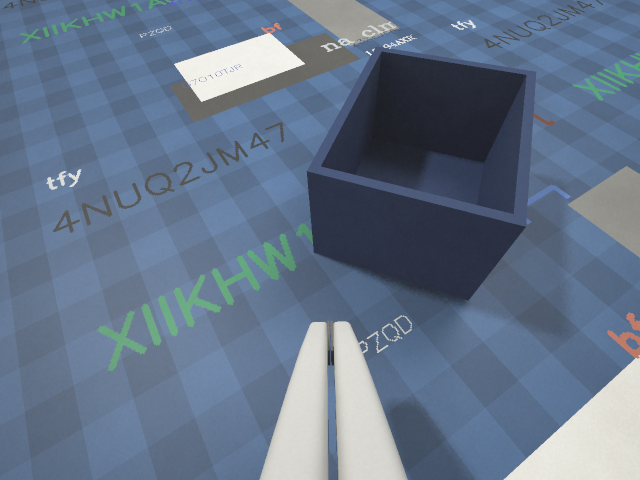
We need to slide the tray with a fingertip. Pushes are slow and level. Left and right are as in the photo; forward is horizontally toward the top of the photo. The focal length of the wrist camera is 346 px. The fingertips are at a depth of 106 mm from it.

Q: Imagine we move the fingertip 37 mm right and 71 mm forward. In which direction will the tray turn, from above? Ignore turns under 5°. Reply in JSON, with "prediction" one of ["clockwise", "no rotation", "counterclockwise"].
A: {"prediction": "no rotation"}

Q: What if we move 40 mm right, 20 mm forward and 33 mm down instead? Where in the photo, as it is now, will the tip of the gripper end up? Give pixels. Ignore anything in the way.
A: (426, 308)

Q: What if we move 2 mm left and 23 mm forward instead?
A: (322, 262)

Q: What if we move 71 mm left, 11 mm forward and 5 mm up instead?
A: (106, 291)

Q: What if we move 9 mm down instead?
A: (329, 337)

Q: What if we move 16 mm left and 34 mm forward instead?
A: (284, 237)

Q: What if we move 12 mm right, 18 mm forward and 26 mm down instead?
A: (358, 305)

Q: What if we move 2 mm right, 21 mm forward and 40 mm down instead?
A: (334, 312)

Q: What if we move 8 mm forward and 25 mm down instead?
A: (330, 331)
